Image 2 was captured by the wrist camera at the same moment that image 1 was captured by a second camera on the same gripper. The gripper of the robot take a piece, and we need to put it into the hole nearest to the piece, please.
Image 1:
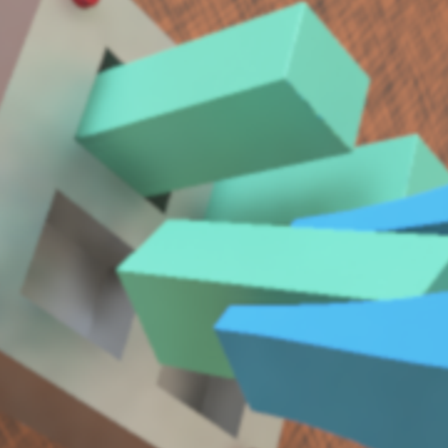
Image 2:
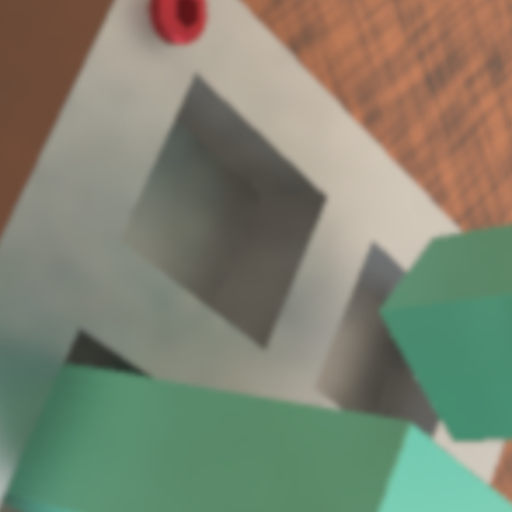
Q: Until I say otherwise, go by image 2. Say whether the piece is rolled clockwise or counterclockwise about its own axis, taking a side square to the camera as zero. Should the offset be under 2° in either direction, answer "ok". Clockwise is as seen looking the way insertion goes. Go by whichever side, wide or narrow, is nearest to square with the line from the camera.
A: counterclockwise
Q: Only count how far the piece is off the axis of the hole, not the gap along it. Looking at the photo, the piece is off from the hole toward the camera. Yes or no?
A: Yes
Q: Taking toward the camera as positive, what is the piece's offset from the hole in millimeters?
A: 5.3 mm
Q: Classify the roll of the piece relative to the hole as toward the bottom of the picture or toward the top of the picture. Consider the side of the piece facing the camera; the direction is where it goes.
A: up
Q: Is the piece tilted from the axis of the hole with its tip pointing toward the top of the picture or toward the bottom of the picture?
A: down
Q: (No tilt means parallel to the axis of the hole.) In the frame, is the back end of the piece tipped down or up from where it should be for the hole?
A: up
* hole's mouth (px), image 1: [89, 276]
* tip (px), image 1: [162, 292]
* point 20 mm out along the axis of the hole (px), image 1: [202, 260]
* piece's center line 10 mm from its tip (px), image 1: [221, 299]
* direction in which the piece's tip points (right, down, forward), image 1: [-0.66, -0.12, 0.75]
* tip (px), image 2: [441, 339]
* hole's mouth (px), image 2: [398, 358]
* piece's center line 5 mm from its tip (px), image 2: [485, 335]
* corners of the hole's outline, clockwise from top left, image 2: [372, 239], [471, 332], [421, 470], [313, 388]
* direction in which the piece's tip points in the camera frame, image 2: [-0.74, 0.10, 0.66]
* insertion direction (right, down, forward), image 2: [-0.74, -0.09, 0.66]
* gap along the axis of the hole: 8.8 mm
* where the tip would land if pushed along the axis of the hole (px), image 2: [368, 331]
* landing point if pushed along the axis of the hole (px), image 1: [115, 297]
